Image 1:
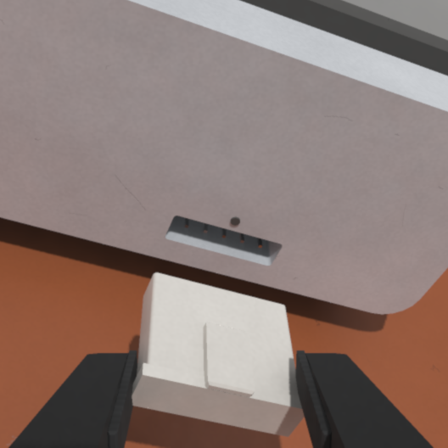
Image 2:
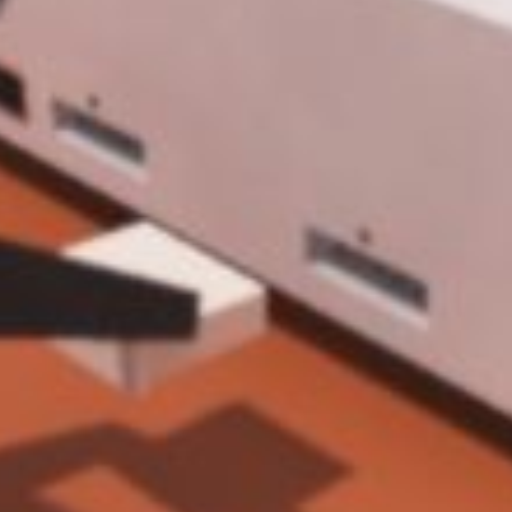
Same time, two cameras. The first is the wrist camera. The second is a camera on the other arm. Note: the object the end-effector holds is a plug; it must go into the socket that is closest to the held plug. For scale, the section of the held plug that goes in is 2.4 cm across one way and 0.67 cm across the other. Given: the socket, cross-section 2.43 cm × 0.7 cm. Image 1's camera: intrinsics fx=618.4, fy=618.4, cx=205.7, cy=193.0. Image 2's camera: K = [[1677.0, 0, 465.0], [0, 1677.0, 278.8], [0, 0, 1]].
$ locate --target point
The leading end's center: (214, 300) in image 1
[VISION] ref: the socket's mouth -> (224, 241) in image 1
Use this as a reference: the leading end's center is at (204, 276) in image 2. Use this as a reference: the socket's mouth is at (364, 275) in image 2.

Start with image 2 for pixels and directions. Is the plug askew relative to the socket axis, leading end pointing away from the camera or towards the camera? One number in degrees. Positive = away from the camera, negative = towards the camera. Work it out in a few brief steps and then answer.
If it were straight, the plug would be seen about 58° from end-on
It's seen about 56° from end-on
Its back end leans 58 - 56 = 2° towards the camera, so its leading end points away from the camera
So: 2

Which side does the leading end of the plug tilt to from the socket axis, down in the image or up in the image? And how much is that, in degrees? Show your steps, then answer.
Leading end at (204, 276)
10 mm back along its center line: (141, 300)
If it were straight, that would be at (141, 303)
The difference has a component of 2.8 px up in the image
At about 8.05 px/mm, that's 2.8 / 8.05 = 0.3 mm
Its back end leans asin(0.3 / 10) = 2° that way, so its leading end points down in the image
So: Down, 2°

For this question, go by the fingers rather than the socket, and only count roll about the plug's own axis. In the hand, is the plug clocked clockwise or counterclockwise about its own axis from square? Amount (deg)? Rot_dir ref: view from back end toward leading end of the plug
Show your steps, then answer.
Across its leading end, its midline runs from (204, 252) to (204, 298)
Square in the fingers, that would run from (198, 251) to (210, 300)
So it's rolled about 21° clockwise
So: Clockwise, 21°
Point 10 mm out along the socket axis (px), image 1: (225, 276)
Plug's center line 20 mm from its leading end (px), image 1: (219, 401)
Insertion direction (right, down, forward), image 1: [0.00, -0.63, 0.78]
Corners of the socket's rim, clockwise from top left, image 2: (305, 223), (428, 285), (427, 330), (305, 266)
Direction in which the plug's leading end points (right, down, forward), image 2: [0.68, -0.30, 0.67]
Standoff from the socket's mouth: 23.8 mm
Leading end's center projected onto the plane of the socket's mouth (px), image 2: (339, 217)
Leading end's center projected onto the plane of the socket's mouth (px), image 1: (213, 211)

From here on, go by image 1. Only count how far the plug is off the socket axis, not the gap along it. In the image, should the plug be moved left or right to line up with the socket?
Right

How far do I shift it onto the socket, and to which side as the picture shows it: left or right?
2.0 mm to the right

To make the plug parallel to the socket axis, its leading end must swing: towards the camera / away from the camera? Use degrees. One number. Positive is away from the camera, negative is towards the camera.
-2
